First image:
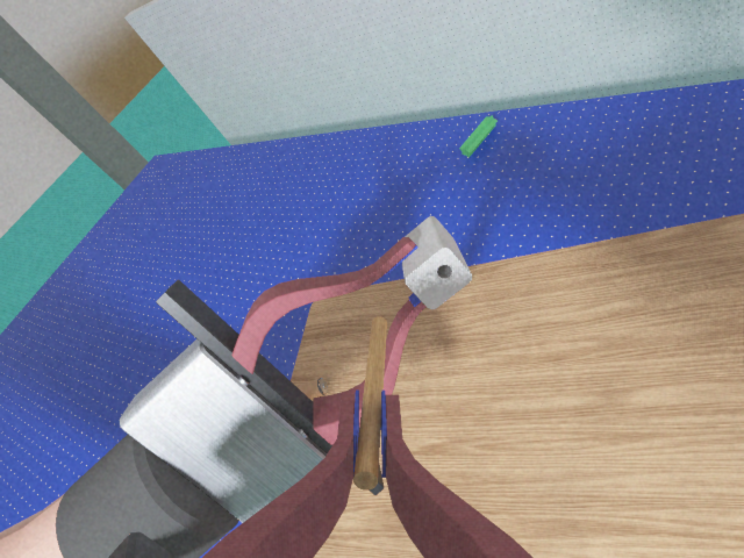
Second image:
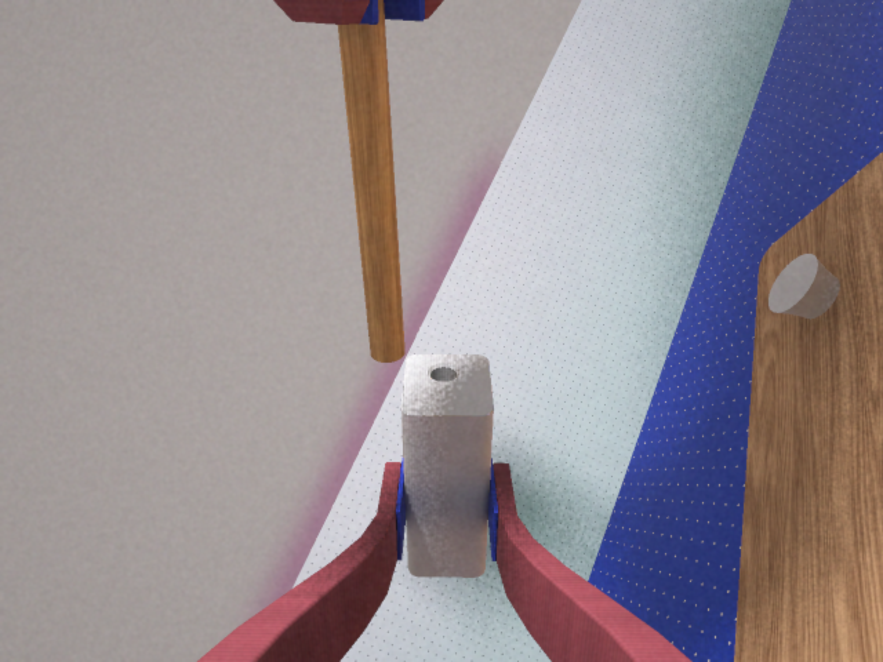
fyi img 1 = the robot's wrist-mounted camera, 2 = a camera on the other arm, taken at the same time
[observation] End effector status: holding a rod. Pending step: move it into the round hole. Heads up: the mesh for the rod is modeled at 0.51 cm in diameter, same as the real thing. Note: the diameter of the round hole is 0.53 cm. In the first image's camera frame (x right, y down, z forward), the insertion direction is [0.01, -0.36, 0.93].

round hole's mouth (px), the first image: x=444, y=272
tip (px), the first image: x=379, y=323
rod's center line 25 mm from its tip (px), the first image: x=375, y=365
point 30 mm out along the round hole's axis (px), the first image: x=457, y=307
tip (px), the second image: x=387, y=352
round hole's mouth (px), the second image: x=443, y=372
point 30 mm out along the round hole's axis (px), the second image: x=443, y=230
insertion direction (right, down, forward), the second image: [0.00, 0.87, 0.50]
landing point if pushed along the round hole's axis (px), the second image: x=393, y=457
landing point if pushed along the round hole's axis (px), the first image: x=378, y=298
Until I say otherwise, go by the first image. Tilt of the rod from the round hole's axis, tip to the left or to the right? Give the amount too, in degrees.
3° right
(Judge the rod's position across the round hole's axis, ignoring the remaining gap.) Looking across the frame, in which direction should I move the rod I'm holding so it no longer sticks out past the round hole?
To the right.
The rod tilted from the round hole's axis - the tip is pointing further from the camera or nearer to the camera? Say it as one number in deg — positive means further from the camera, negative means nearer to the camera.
-1
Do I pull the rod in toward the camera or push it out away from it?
Pull it in toward the camera, 5.5 mm.
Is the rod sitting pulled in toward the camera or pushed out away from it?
Pushed out away from the camera, 5.5 mm.
